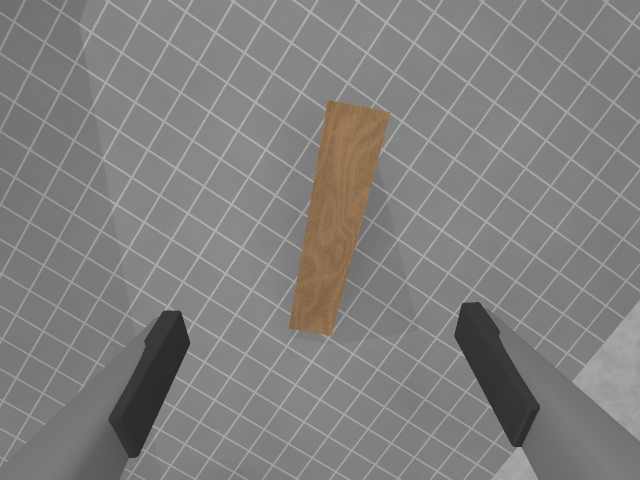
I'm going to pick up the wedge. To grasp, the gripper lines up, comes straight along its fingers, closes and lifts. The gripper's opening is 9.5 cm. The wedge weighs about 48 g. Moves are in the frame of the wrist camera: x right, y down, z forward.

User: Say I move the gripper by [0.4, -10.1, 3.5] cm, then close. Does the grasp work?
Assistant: No

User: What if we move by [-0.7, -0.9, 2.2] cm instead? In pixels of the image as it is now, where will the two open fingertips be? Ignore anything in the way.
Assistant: [191, 290] and [417, 284]

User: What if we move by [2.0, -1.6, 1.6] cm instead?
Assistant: [253, 277] and [490, 271]

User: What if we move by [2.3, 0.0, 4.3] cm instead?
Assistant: [270, 303] and [465, 297]

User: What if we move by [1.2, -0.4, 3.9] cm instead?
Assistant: [247, 296] and [447, 290]
